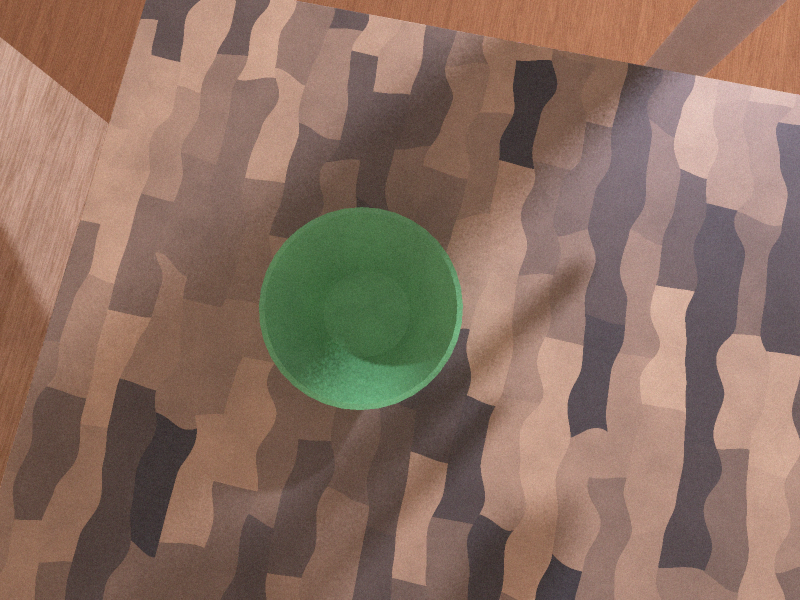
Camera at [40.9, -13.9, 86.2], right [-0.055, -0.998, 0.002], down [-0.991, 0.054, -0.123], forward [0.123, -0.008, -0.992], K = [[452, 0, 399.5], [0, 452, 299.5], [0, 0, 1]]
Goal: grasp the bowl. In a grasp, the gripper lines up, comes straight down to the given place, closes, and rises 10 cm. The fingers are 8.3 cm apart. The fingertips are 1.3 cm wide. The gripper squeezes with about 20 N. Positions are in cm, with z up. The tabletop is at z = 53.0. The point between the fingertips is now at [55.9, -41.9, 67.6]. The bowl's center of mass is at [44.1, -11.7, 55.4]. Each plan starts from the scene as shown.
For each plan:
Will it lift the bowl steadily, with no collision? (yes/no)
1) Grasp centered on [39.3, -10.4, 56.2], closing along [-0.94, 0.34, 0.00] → no
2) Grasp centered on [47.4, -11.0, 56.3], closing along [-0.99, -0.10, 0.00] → no
